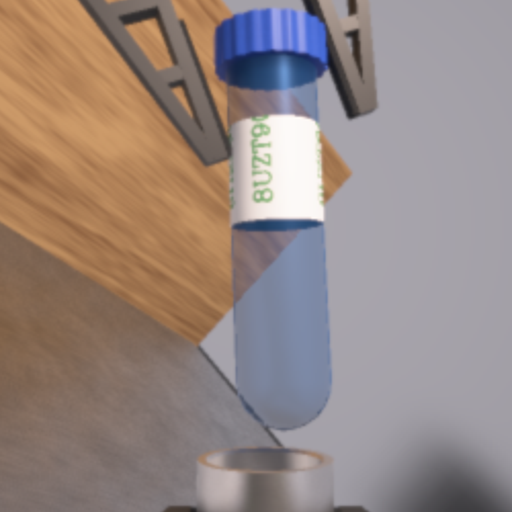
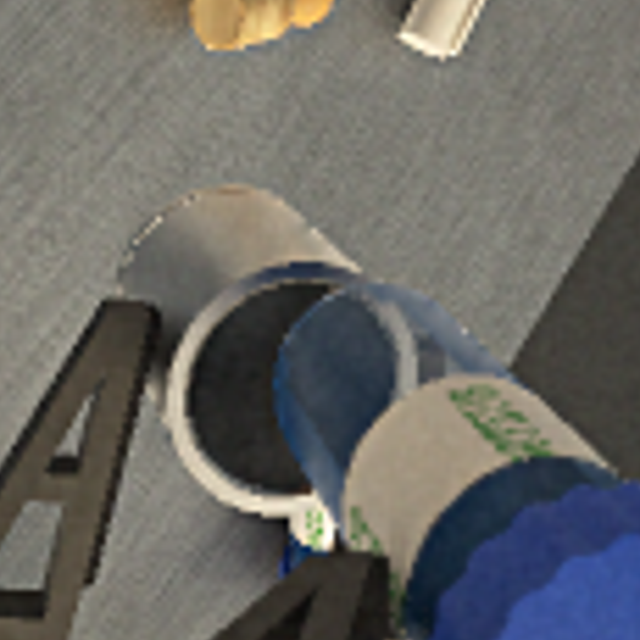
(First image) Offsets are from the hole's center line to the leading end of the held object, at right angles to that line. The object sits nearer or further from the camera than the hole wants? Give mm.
Further, 5.5 mm.

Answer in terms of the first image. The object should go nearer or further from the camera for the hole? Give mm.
Nearer, 5.5 mm.

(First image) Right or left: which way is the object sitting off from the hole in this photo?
right

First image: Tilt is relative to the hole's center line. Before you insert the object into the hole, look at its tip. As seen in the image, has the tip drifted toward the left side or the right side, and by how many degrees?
The right side, 2 degrees

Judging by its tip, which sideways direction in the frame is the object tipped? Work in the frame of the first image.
Right

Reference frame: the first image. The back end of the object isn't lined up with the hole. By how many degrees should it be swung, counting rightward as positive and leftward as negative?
+2°
